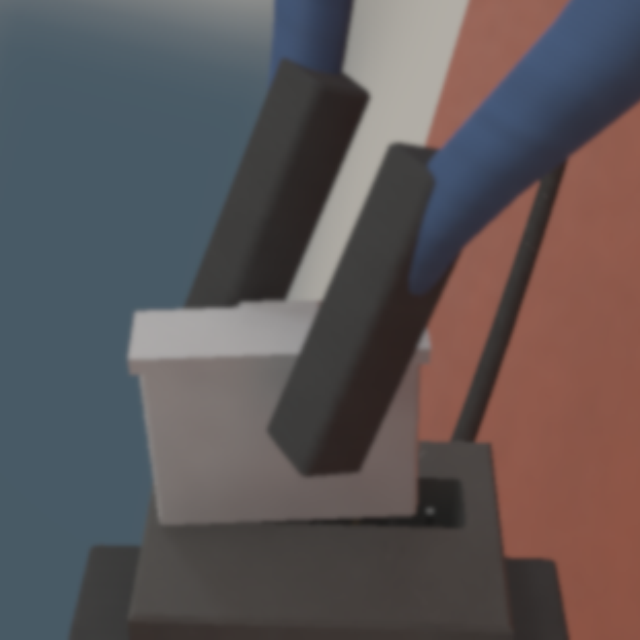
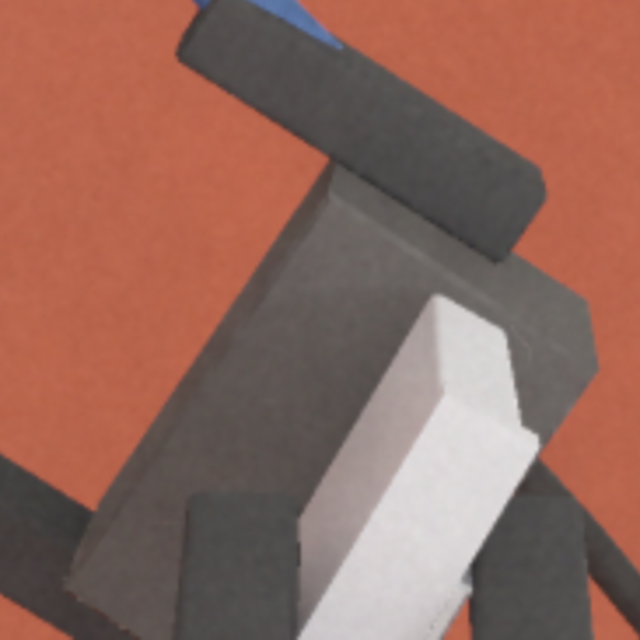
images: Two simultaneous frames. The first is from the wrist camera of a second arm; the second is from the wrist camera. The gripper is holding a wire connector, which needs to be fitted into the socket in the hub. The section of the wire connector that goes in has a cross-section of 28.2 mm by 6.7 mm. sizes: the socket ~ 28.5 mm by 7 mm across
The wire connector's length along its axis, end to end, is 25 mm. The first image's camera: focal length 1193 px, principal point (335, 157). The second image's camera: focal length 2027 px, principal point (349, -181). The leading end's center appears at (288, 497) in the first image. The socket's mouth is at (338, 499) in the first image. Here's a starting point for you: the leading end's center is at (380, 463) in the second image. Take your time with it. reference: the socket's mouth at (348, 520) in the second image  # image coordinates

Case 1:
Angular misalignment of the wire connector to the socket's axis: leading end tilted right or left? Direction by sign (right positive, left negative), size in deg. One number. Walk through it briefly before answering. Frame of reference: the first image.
Leading end at (288, 497)
20 mm back along its center line: (281, 365)
If it were straight, that would be at (288, 369)
The difference has a component of 7.2 px left
At about 9.74 px/mm, that's 7.2 / 9.74 = 0.7 mm
Its tail end leans asin(0.7 / 20) = 2° that way, so its leading end points right
Answer: 2

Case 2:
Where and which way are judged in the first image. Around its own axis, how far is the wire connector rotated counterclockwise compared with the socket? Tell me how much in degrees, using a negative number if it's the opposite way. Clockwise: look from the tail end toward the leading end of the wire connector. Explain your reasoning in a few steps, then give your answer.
Across its leading end, its midline runs from (161, 503) to (413, 492)
Matched to the socket, that would run from (162, 497) to (414, 498)
So it's rolled about 3° counterclockwise
Answer: 3

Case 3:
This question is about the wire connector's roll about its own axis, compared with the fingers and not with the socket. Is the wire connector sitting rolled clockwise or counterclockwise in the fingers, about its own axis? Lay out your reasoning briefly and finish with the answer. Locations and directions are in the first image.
Across its leading end, its midline runs from (161, 503) to (413, 492)
Square in the fingers, that would run from (173, 553) to (392, 447)
So it's rolled about 30° clockwise
Answer: clockwise

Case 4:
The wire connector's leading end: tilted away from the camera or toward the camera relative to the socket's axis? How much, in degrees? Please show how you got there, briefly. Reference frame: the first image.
If it were straight, the wire connector would be seen about 39° from end-on
It's seen about 41° from end-on
Its tail end leans 41 - 39 = 2° away from the camera, so its leading end points toward the camera
Answer: toward, 2 degrees

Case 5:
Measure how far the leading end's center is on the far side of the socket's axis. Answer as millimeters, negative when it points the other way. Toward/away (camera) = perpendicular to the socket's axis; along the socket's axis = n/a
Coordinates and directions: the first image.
-0.5
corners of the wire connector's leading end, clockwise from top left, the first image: (164, 479), (410, 470), (416, 516), (159, 527)
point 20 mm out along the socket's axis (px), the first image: (343, 371)
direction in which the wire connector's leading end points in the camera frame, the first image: [0.01, 0.84, 0.54]
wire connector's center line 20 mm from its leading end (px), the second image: (379, 576)
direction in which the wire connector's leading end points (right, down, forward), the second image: [0.02, -0.07, 1.00]
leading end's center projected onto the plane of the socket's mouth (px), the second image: (381, 459)
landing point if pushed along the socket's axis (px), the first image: (288, 502)

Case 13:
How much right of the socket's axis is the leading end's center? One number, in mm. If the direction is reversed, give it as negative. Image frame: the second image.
1.9

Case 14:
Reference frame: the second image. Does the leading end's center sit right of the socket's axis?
yes

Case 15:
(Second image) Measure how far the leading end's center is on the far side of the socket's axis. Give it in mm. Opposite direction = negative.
-5.3

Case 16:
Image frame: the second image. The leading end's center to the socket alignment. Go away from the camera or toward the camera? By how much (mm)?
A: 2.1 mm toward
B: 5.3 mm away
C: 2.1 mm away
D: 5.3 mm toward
B
